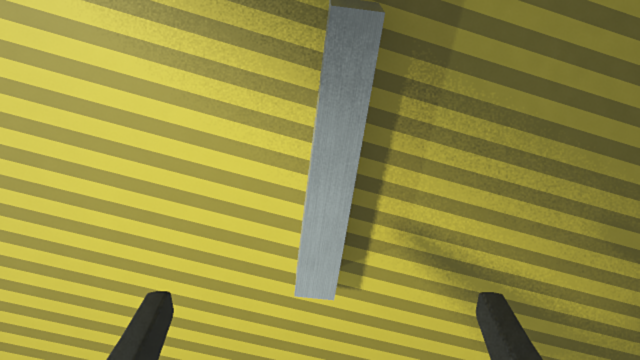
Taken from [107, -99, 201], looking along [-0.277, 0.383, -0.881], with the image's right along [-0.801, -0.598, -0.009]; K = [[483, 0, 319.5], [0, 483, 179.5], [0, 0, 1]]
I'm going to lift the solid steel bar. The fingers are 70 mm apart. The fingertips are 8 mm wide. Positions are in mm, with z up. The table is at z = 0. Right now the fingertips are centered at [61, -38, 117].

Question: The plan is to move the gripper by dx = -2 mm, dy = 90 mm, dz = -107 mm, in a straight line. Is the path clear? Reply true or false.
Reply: false

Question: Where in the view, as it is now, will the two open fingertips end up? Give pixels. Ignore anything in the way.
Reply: [149, 265] and [289, 265]

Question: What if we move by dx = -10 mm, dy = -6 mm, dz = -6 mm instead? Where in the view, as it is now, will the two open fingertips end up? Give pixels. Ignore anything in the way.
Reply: [226, 288] and [515, 289]

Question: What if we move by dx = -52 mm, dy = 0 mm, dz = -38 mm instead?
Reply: [343, 294] and [557, 295]

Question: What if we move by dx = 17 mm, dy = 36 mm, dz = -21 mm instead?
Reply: [80, 299] and [322, 300]
